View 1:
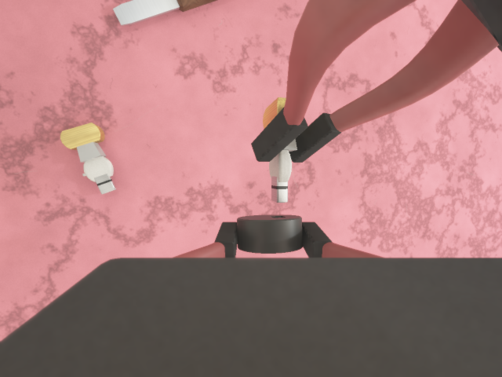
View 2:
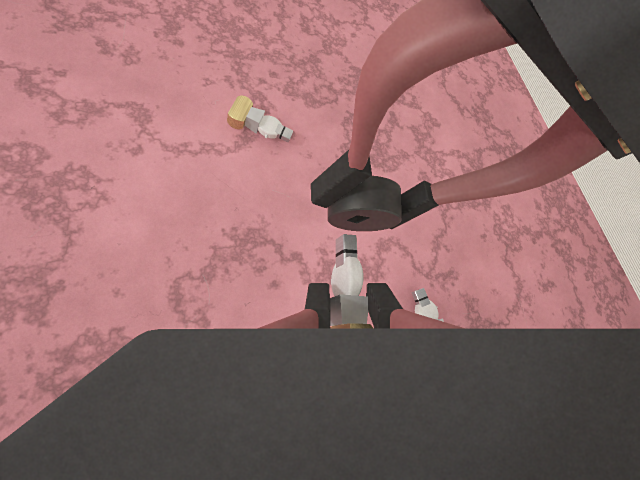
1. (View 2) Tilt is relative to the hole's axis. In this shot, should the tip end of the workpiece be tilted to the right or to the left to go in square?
It should be tilted to the right.
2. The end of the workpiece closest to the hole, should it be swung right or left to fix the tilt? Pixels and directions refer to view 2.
It should be swung right.
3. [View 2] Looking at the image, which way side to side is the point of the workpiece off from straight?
Left
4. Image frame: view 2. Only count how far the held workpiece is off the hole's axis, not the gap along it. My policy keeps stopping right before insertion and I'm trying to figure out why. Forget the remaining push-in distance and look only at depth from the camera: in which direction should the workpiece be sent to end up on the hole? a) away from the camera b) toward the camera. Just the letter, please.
b
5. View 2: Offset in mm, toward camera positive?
-4 mm
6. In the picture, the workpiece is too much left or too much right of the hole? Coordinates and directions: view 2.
Too much left
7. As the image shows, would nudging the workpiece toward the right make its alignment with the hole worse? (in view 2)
No
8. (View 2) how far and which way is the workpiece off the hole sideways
6 mm left
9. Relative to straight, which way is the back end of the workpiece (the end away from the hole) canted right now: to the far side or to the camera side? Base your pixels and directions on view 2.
Camera side
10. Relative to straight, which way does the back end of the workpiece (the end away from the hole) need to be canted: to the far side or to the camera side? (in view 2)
Far side
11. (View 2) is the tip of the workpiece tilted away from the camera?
yes
